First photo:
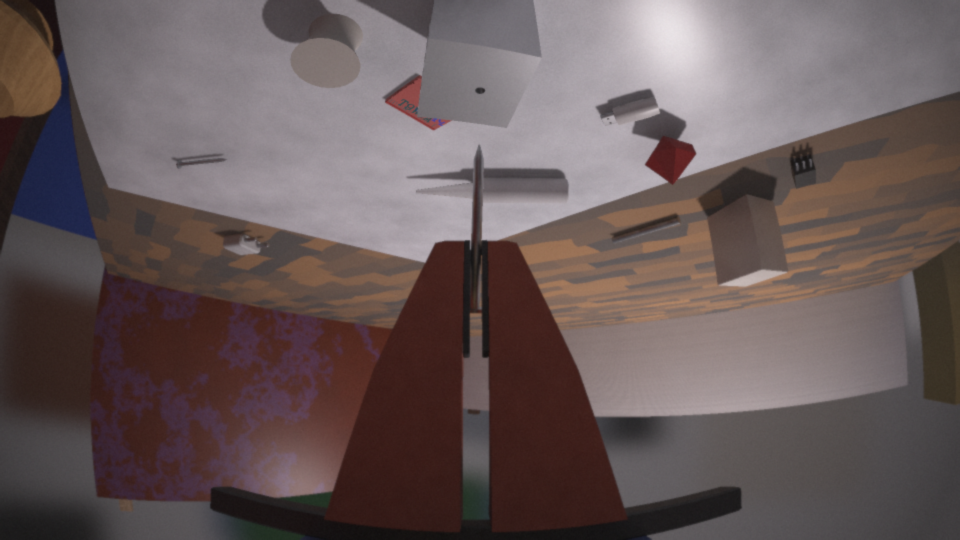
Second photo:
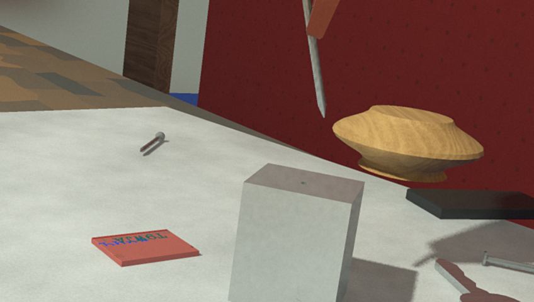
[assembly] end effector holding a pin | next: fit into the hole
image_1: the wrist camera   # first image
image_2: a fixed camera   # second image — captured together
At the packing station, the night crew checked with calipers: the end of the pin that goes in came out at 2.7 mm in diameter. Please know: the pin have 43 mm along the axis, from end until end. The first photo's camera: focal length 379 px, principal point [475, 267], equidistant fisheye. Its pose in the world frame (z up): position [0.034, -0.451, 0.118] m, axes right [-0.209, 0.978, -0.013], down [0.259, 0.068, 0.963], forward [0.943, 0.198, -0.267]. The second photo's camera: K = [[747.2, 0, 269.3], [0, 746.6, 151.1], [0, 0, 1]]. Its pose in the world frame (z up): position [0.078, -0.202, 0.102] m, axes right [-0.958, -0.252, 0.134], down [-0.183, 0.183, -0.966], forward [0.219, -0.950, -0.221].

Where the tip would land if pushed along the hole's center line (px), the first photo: [480, 83]
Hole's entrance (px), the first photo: [480, 90]
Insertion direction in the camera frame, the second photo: [-0.13, 0.97, 0.22]
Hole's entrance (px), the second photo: [303, 183]
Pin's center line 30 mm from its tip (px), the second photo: [310, 22]
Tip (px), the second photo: [324, 117]
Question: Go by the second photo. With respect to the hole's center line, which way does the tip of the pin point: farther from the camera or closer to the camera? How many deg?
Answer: 0°
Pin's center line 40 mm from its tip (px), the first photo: [474, 299]
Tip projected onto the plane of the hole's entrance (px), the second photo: [313, 184]
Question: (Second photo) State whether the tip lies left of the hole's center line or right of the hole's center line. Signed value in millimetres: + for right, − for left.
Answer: 3
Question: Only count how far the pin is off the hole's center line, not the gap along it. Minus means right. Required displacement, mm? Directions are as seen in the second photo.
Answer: 3 mm
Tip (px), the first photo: [479, 144]
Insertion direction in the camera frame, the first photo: [0.01, -0.96, 0.27]
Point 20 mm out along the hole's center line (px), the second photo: [312, 122]
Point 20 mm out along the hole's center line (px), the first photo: [479, 144]
